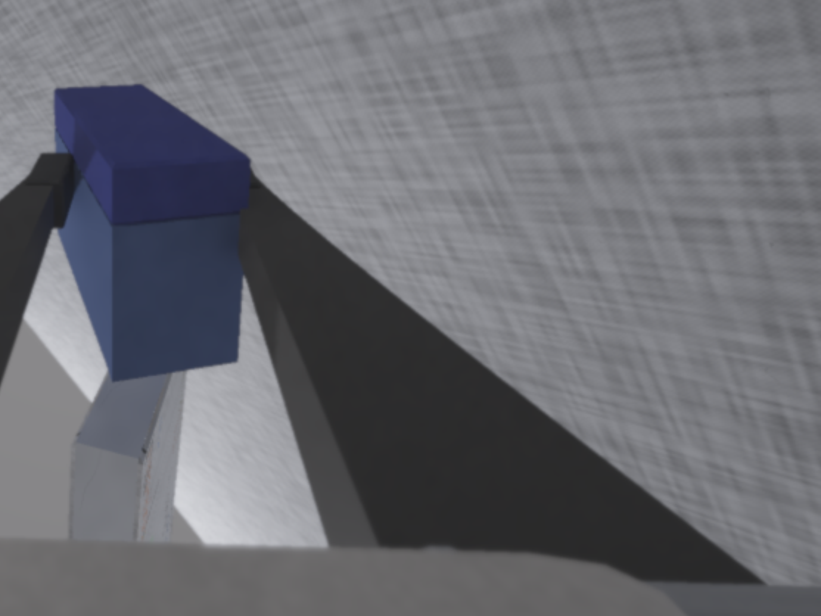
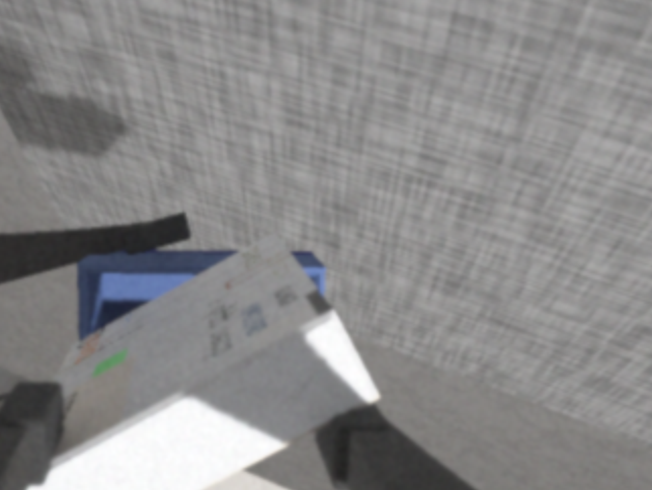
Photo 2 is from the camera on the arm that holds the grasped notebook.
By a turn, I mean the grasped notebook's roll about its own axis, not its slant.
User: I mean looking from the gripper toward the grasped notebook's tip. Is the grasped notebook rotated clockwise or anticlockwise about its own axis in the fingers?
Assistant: Anticlockwise
